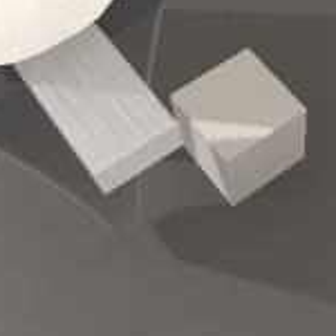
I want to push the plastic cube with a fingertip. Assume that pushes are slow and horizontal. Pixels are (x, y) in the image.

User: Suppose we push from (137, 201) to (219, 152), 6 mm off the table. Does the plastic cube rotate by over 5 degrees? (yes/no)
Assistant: no
